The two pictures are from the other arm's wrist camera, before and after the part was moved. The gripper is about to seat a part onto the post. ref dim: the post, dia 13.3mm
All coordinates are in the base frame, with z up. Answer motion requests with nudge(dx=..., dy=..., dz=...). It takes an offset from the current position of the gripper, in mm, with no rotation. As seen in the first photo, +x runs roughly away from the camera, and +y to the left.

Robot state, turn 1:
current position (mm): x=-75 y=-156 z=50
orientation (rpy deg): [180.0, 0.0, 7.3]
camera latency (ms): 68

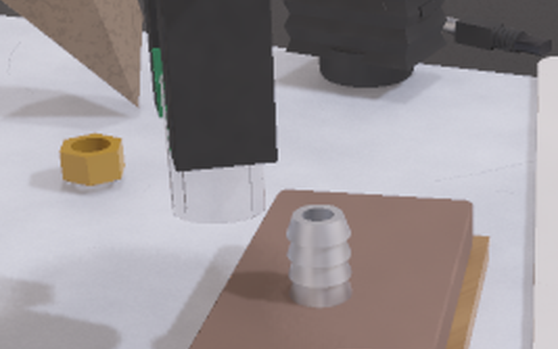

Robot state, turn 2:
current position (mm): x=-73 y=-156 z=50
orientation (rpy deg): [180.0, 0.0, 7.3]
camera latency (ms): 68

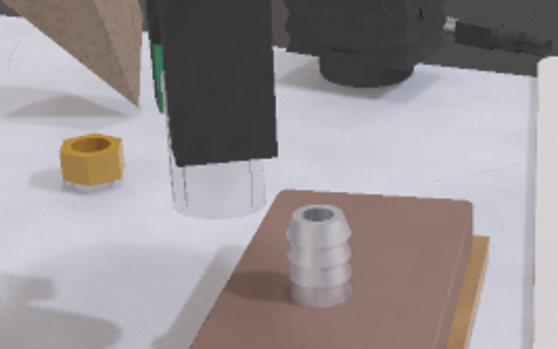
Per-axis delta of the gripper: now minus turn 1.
x=2 y=0 z=0
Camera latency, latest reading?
68 ms
